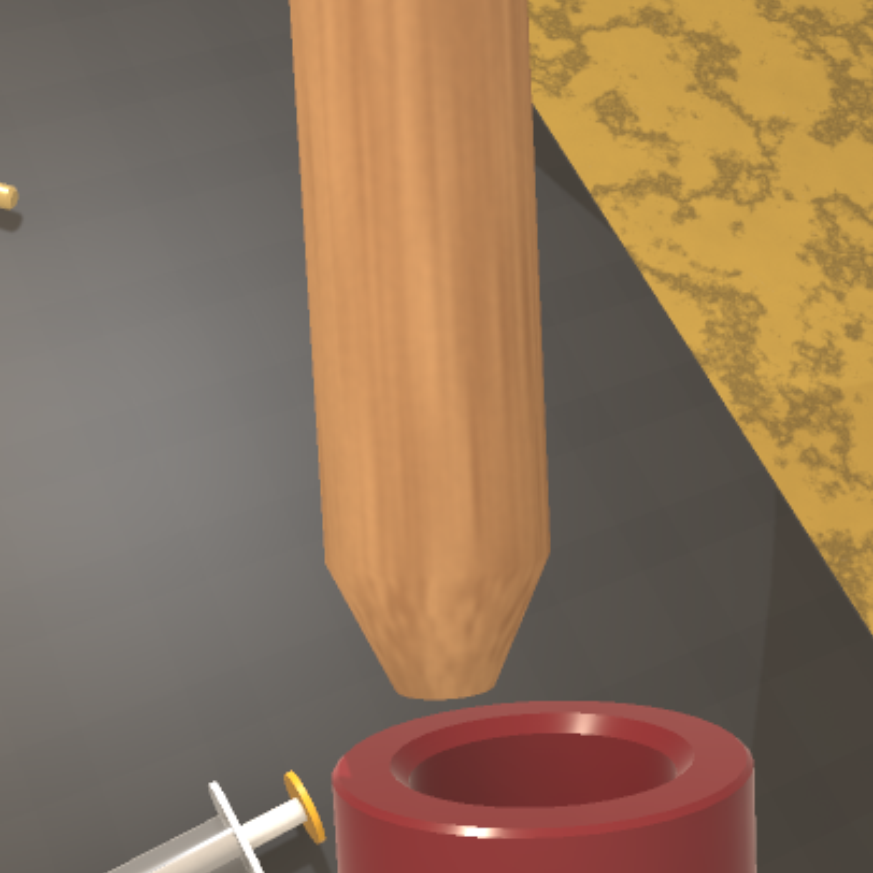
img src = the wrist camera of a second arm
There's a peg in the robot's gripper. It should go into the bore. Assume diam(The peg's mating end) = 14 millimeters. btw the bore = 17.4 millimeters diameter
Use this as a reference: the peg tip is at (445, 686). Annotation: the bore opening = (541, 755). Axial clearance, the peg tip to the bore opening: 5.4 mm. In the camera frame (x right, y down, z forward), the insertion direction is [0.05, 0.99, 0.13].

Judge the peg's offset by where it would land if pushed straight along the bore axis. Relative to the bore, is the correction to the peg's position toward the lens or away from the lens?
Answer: Away from the lens
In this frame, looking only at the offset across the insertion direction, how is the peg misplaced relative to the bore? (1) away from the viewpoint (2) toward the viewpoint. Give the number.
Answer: 2
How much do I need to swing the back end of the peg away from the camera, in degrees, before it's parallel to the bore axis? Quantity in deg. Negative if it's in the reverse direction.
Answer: 0
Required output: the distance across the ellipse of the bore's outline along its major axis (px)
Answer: 268 px
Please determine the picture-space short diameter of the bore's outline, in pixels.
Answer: 83 px
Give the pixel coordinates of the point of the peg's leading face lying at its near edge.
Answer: (443, 699)
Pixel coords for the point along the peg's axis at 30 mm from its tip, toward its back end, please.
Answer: (419, 199)
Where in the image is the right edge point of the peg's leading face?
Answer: (494, 683)
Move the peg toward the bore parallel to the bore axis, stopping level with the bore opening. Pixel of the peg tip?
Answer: (449, 769)
